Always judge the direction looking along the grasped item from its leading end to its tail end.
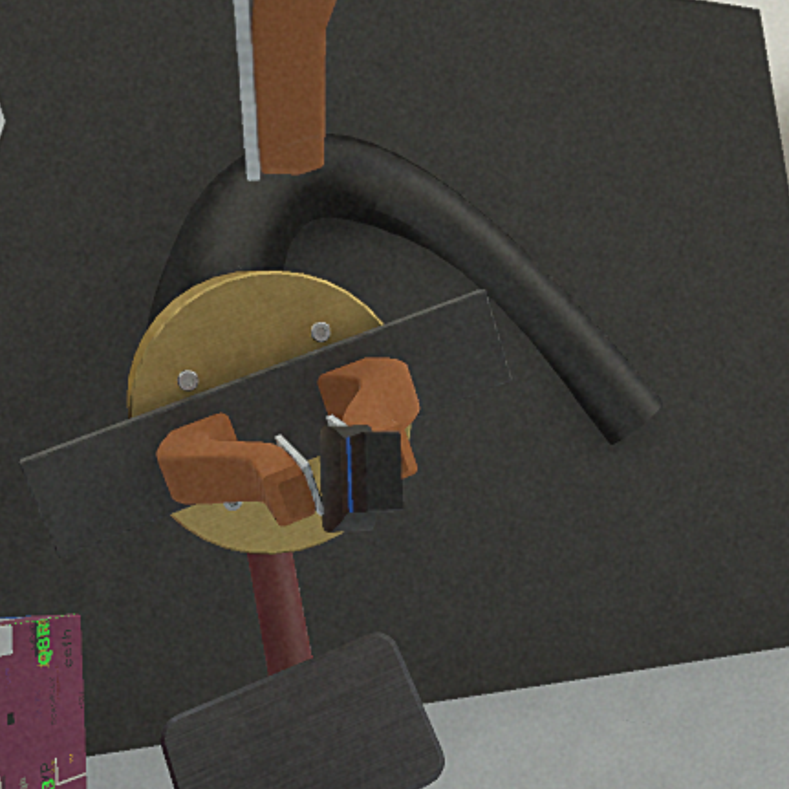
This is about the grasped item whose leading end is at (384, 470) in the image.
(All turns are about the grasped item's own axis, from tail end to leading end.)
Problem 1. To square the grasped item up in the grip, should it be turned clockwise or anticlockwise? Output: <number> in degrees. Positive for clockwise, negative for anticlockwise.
-20
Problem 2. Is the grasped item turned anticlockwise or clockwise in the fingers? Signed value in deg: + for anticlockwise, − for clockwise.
-20
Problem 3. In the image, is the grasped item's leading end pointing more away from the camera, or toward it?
Toward
